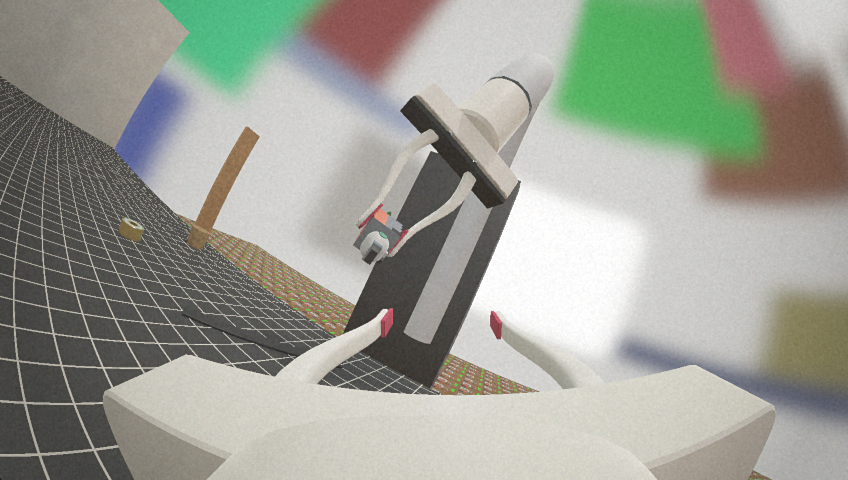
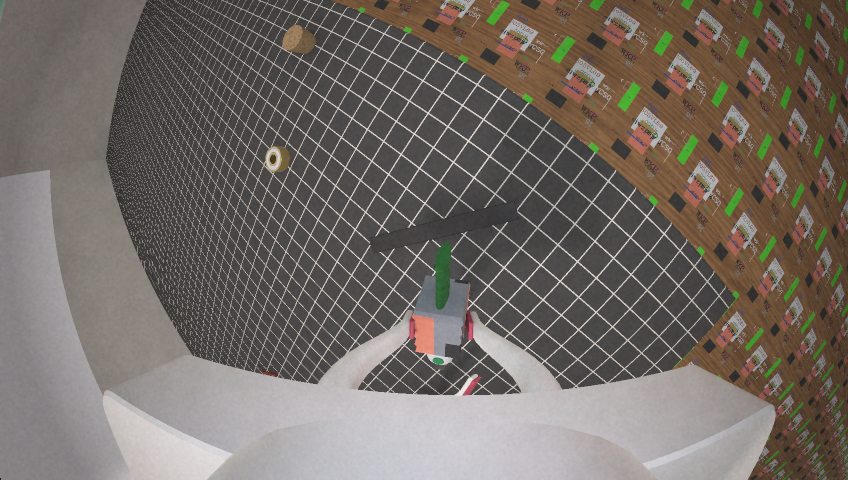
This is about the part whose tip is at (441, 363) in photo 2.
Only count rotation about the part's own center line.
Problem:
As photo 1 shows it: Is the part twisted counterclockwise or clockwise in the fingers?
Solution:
Counterclockwise
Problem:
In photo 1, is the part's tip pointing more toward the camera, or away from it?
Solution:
Toward
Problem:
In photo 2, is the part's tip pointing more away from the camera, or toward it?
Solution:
Away
